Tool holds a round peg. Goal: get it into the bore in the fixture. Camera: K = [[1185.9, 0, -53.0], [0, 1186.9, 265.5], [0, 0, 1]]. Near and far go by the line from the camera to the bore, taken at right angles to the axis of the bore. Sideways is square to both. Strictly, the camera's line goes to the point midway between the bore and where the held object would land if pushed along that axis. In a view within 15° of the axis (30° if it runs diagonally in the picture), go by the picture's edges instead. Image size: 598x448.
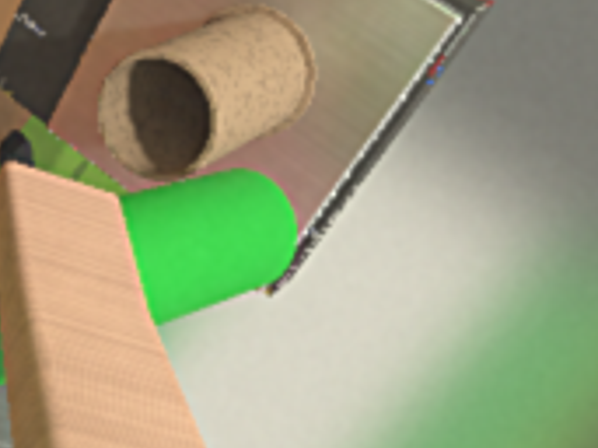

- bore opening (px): (155,117)
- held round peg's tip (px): (241,228)
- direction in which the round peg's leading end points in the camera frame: [0.71, -0.19, 0.67]
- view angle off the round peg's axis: 34°
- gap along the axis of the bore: 2 mm
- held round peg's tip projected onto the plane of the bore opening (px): (246,225)
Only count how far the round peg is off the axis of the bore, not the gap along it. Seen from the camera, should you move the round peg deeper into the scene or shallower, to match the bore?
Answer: Deeper
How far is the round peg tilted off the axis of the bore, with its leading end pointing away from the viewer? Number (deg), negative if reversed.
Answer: -4
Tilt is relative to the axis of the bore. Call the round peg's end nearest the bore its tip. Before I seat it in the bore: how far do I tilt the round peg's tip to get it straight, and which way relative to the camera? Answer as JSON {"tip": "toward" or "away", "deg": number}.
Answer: {"tip": "away", "deg": 4}
